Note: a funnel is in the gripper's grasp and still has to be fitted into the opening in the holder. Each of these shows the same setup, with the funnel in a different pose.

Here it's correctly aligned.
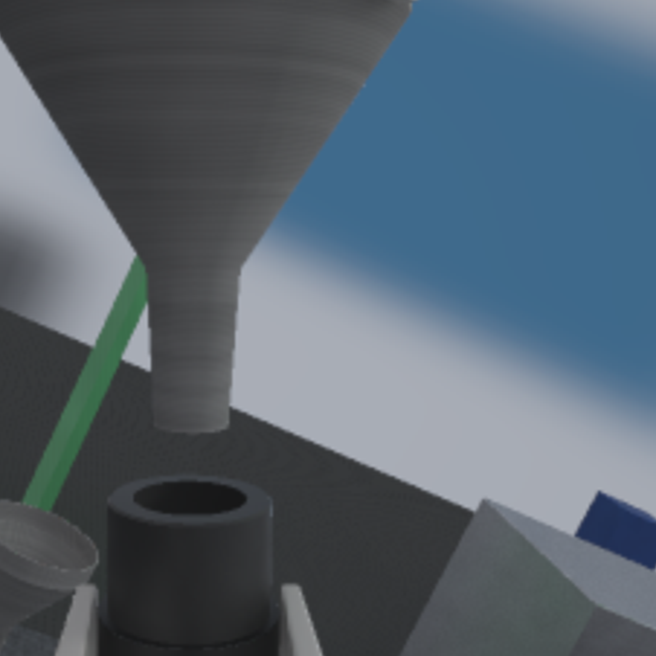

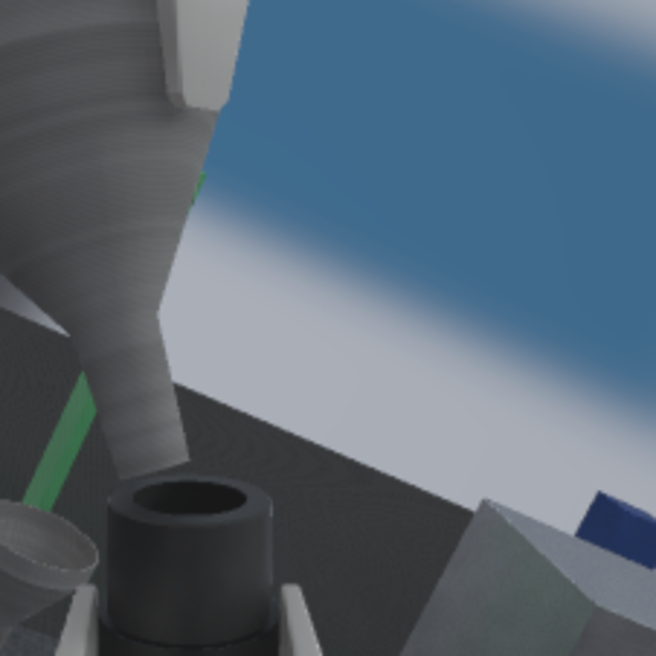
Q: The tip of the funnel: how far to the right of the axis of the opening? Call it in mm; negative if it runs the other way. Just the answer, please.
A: -5.3
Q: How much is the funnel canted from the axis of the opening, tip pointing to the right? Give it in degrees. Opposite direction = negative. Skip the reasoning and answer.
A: +16
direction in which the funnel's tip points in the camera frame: [0.27, 0.95, -0.12]

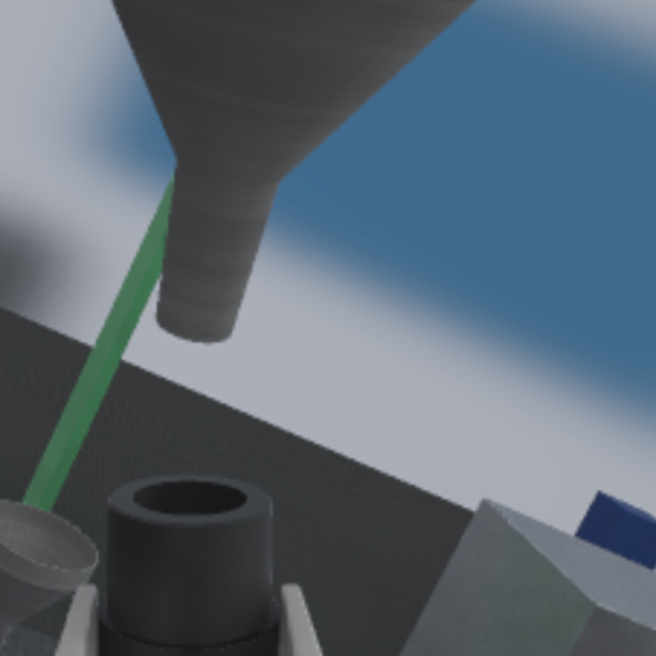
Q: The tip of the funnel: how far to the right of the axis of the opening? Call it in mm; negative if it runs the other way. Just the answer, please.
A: +0.2
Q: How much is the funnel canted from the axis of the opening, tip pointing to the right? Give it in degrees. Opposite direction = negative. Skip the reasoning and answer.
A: -11
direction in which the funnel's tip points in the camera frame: [-0.19, 0.89, 0.40]

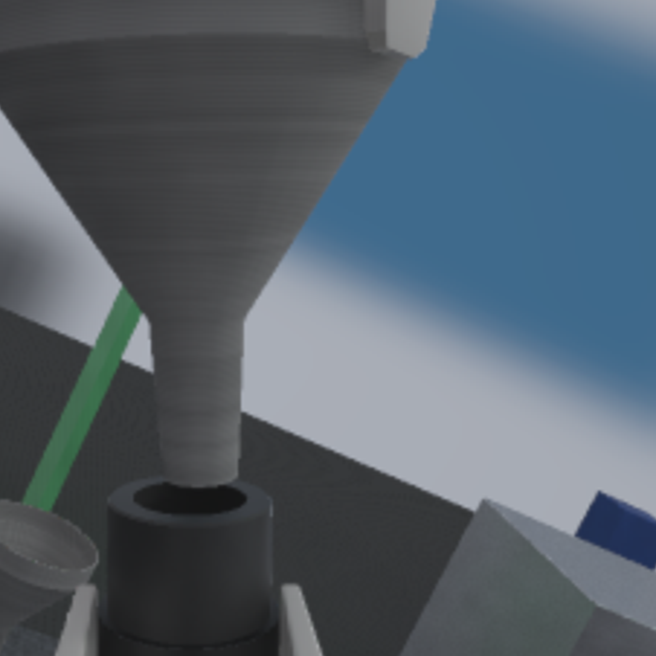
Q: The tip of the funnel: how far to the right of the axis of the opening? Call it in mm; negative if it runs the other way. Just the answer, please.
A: +1.5
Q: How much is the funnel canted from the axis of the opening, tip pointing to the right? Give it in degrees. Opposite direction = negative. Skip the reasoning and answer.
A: +2
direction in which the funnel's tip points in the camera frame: [0.03, 0.99, 0.14]

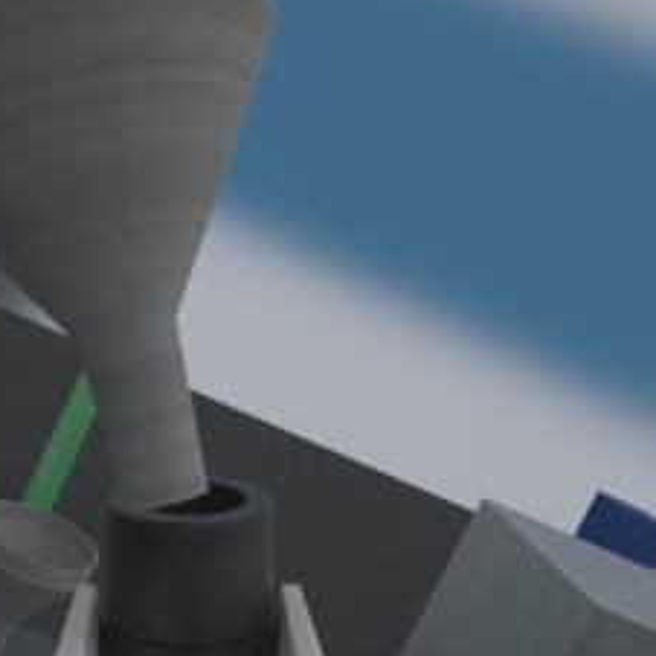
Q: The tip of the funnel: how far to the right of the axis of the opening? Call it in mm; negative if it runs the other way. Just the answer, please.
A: -3.2
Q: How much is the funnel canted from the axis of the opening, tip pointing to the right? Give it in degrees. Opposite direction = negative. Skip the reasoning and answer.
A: +15
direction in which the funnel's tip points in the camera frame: [0.24, 0.97, -0.08]

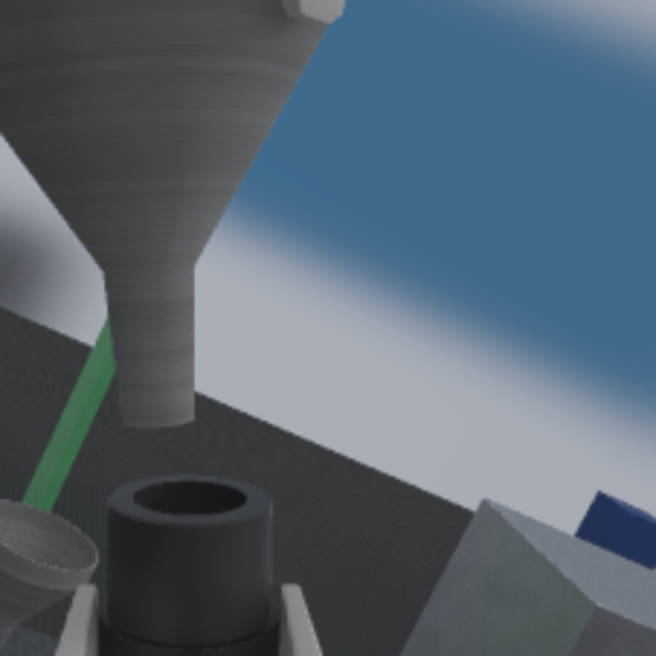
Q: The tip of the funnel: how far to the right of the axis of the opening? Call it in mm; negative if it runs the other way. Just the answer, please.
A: -4.9
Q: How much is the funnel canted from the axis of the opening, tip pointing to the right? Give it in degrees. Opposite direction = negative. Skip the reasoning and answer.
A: +4
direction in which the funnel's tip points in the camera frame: [0.06, 1.00, 0.07]

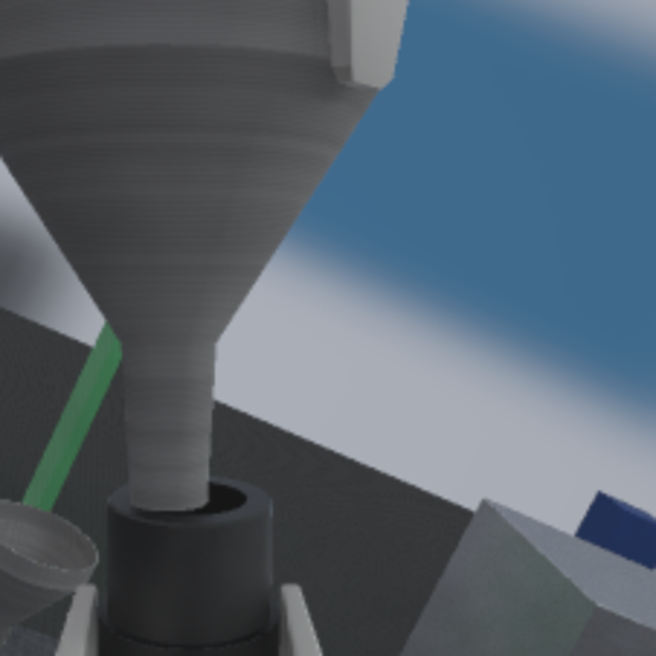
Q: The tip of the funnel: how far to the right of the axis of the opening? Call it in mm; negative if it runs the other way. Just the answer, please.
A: -3.1
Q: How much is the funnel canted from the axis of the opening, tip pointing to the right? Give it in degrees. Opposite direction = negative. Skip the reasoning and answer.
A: +1
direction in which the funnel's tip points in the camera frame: [0.00, 1.00, 0.04]

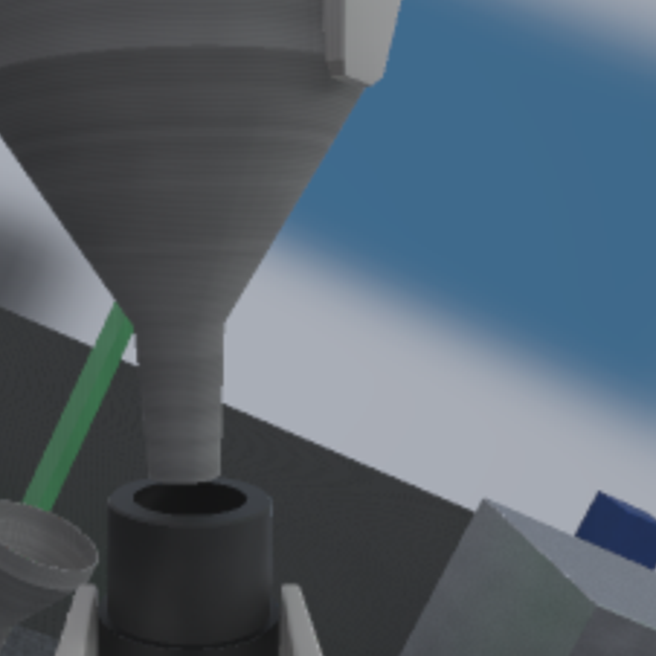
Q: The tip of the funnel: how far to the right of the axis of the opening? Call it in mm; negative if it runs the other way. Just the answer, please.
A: -0.9
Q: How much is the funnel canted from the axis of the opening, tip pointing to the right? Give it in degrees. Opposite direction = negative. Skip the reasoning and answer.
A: +3
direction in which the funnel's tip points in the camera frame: [0.03, 1.00, 0.06]
